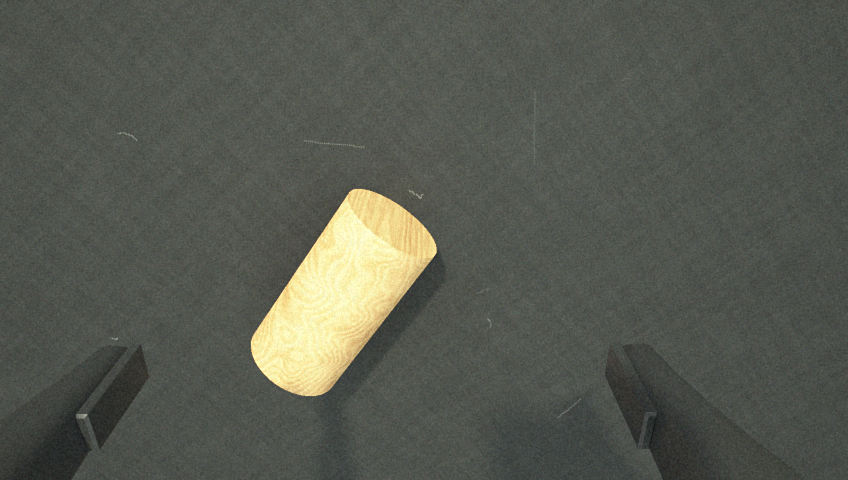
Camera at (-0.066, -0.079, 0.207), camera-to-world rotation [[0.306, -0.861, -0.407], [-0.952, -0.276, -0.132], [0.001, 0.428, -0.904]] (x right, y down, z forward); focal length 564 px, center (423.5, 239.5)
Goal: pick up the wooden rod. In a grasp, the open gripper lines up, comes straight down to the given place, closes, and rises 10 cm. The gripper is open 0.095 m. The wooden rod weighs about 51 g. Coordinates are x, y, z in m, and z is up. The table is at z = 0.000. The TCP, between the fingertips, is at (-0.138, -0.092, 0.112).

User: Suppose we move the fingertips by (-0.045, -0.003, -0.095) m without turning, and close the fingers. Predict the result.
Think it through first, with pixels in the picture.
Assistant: Open fingertips: (250, 300) and (493, 299)
Their height above the table: 0.017 m
Way in: clear.
The fingers overlap it by 0.021 m from their tips.
Width at the pads: 0.046 m
Once gripped, the pads press on it about 20° from head-on.
Weight: about 51 g
Center of mass: (341, 294), 0.005 m horizontally from the middle of where it's gripped
The pads can hold that.
Answer: It's held firmly, and lifts cleanly.
